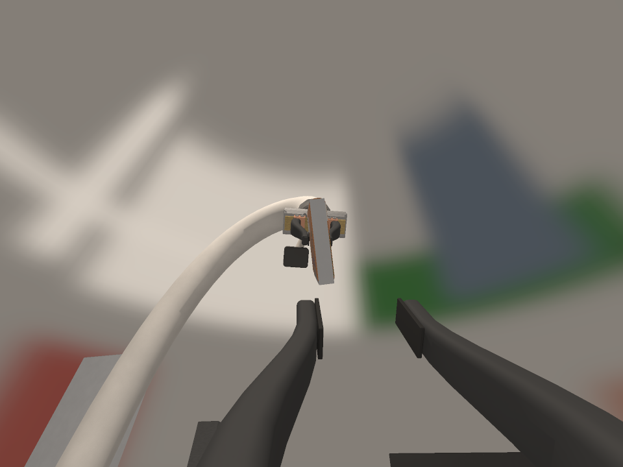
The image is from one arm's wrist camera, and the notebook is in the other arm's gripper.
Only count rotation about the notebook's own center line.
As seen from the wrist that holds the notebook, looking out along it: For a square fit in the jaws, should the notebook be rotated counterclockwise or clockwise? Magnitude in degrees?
Counterclockwise, 10.1 deg

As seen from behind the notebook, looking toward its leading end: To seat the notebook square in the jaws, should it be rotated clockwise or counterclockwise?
Counterclockwise
